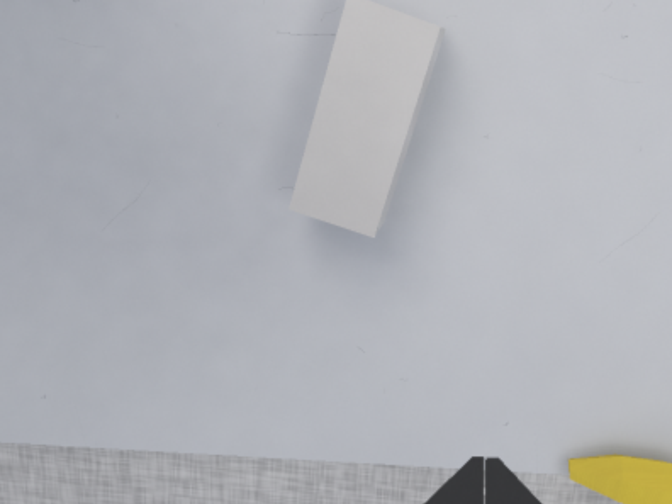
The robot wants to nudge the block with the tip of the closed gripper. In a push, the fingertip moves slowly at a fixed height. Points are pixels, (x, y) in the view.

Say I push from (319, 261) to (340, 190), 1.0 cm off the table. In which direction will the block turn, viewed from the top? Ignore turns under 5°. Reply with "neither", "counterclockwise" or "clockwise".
neither
